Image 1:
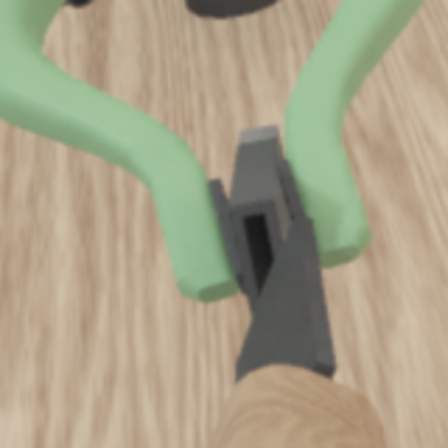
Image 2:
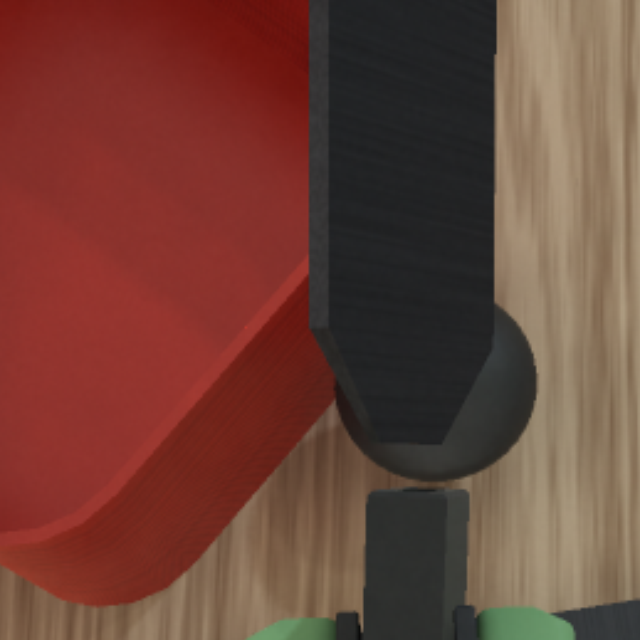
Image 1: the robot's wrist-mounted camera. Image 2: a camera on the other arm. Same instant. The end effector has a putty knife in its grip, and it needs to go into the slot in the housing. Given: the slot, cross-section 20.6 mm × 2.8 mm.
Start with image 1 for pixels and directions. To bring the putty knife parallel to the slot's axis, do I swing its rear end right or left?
left
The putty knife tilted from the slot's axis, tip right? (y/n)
no
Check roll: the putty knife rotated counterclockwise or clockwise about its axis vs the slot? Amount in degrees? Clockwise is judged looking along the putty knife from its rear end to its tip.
33 degrees clockwise
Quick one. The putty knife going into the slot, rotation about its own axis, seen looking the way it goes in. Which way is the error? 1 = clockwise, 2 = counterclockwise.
1
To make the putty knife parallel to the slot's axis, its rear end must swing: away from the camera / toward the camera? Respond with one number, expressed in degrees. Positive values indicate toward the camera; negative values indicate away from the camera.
0
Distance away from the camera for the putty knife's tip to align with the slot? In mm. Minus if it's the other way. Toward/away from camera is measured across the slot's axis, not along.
4
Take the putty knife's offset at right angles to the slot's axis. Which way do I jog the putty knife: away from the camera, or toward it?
away
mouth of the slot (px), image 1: x=270, y=296
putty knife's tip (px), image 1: x=272, y=275
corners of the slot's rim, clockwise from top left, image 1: x=241, y=216, x=264, y=212, x=297, y=371, x=275, y=375
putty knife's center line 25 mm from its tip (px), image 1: x=276, y=335
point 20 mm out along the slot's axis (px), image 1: x=267, y=345
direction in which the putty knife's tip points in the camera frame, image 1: [-0.08, -0.42, 0.91]
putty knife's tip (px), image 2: x=407, y=443
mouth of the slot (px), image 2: x=423, y=489
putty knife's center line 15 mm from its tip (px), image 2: x=407, y=244
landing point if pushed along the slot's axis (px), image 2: x=405, y=489
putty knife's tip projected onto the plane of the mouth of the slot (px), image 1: x=272, y=267
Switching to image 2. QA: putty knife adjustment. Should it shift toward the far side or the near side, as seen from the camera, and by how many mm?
Far side, 3 mm
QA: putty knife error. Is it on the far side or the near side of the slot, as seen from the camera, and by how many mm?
Near side, 3 mm
